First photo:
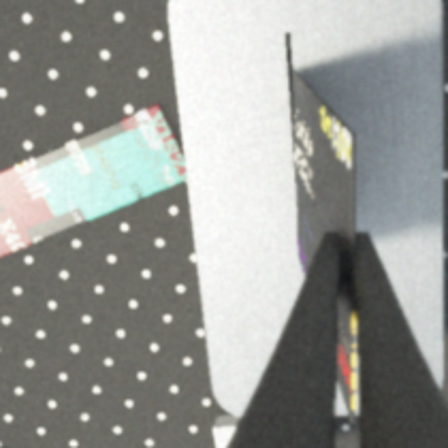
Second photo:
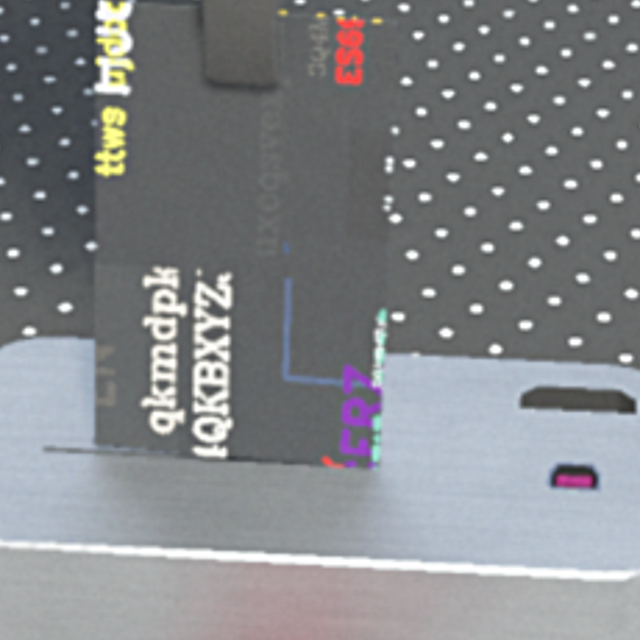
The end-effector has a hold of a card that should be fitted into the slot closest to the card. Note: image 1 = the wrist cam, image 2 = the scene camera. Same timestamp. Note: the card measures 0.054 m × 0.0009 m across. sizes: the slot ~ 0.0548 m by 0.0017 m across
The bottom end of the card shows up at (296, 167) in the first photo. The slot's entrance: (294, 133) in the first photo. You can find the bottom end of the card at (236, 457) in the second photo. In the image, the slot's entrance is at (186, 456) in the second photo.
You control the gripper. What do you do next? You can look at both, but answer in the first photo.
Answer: Swing the card's rear end 10° left, pivoting on its tip. Roll it 2° counterclockwise, as seen from its rear end. Shift the card 9.4 mm toward the top of the picture. Then guide it straight in.
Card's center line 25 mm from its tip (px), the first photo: (307, 191)
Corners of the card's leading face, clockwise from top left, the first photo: (292, 74), (295, 74), (300, 252), (297, 252)
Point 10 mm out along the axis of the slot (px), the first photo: (292, 141)
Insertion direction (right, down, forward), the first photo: [0.00, -0.32, 0.95]
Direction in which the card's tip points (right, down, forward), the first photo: [-0.18, -0.33, 0.93]
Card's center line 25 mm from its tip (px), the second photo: (239, 332)
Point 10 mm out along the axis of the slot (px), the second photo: (185, 411)
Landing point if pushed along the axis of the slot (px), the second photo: (236, 459)
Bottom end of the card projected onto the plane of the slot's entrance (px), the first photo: (296, 166)

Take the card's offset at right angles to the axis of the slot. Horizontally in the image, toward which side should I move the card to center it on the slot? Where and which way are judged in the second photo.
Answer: The left.

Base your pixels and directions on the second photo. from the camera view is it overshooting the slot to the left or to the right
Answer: to the right
